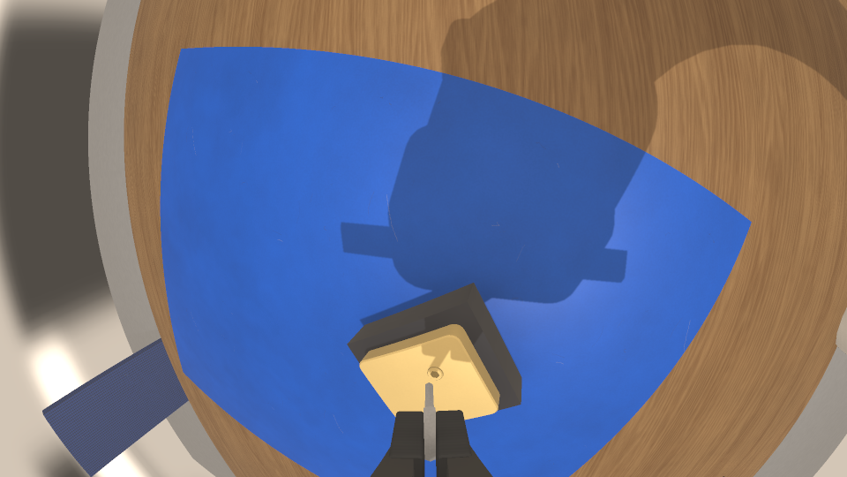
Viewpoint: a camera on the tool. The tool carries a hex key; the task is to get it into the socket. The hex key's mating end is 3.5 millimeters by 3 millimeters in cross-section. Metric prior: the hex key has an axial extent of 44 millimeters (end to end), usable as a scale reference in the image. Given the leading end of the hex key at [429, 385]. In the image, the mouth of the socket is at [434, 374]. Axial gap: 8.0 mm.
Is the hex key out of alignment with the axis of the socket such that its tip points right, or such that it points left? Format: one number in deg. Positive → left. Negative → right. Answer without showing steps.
10

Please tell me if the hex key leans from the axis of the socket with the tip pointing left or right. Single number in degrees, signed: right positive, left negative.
-10

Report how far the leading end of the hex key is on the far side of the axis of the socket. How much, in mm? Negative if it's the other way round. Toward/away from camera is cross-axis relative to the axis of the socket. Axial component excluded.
-0.4

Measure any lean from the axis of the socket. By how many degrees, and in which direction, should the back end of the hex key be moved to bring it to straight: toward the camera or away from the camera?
19°, away from the camera

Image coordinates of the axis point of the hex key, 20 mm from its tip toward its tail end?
[429, 412]

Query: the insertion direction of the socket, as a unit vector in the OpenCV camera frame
[0.28, -0.25, 0.93]

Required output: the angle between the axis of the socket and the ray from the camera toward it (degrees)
42

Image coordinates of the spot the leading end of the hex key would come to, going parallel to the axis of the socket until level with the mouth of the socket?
[434, 373]

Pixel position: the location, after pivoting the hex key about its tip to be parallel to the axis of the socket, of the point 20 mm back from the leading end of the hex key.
[413, 422]
